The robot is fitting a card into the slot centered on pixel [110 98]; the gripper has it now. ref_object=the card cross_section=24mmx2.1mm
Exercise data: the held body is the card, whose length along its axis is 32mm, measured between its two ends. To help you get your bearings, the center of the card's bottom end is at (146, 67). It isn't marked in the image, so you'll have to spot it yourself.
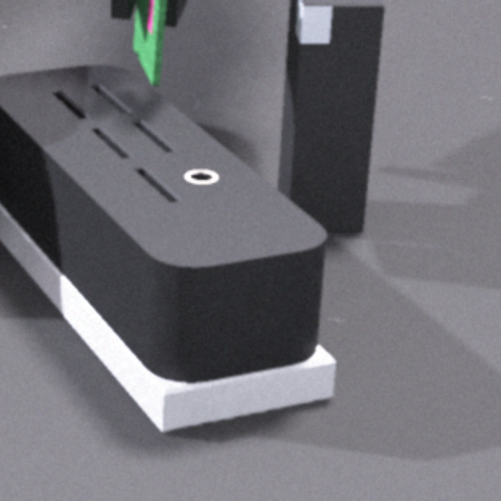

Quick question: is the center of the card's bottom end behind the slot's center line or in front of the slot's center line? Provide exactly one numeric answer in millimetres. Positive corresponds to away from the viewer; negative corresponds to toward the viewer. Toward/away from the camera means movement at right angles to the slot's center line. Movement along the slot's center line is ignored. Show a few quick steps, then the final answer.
Lower end at (146, 67), slot at (110, 98)
Gap along the axis ≈ 10.3 mm
Pushed straight in, it lands at (145, 101)
Its miss has a component of 2.1 px toward the viewer
Scale that way ≈ 1.19 px/mm
Offset = 2.1 / 1.19 = 1.8 mm
=> -1.8
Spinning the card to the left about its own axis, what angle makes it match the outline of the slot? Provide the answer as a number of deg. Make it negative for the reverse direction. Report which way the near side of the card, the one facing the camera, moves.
-10
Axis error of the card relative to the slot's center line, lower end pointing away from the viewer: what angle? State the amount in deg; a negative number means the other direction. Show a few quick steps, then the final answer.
If it were straight, the card would be seen about 71° from end-on
It's seen about 64° from end-on
Its top leans 71 - 64 = 7° toward the viewer, so its lower end points away from the viewer
=> 7
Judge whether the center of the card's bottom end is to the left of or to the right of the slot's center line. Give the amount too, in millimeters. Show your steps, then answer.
Lower end at (146, 67), slot at (110, 98)
Gap along the axis ≈ 10.3 mm
Pushed straight in, it lands at (145, 101)
Its miss has a component of 35.0 px to the right
Scale that way ≈ 3.42 px/mm
Offset = 35.0 / 3.42 = 10.2 mm
=> Right, 10.2 mm
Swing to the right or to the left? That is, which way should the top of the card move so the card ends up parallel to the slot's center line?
Left
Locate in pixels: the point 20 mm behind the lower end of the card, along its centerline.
(151, 1)
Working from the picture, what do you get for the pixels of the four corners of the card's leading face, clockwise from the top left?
(133, 48), (140, 48), (159, 85), (152, 86)
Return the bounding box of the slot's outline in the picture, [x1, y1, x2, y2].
[91, 84, 130, 112]
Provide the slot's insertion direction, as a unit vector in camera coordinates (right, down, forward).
[-0.02, 0.85, 0.53]
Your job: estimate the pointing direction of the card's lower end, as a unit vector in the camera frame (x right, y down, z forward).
[-0.07, 0.78, 0.63]
